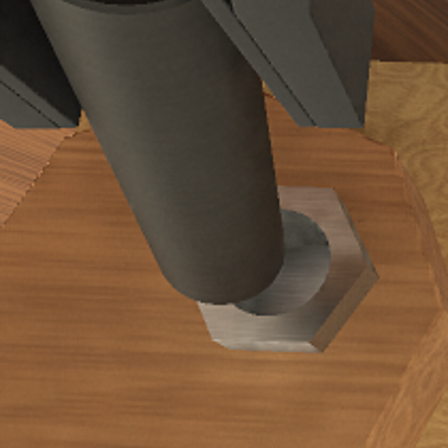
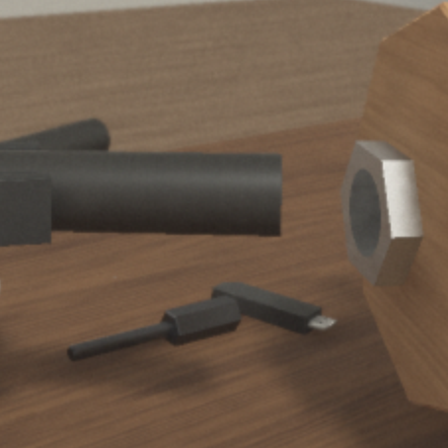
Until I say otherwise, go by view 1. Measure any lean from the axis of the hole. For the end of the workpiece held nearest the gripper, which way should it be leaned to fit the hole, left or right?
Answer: left
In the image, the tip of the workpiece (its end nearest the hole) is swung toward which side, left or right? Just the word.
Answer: left
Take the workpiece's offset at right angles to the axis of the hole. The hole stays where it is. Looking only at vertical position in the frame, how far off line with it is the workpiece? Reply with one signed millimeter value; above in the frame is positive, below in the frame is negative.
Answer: -5.6 mm
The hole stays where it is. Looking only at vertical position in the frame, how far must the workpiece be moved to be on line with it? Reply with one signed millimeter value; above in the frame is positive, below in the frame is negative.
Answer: +5.6 mm
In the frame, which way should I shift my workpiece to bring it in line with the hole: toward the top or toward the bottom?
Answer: top
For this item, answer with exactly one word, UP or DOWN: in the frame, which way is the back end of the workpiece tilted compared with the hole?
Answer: UP
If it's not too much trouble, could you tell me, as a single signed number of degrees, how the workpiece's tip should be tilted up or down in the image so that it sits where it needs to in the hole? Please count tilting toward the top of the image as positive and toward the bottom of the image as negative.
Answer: +2°
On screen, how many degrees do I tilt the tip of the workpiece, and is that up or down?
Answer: 2°, up
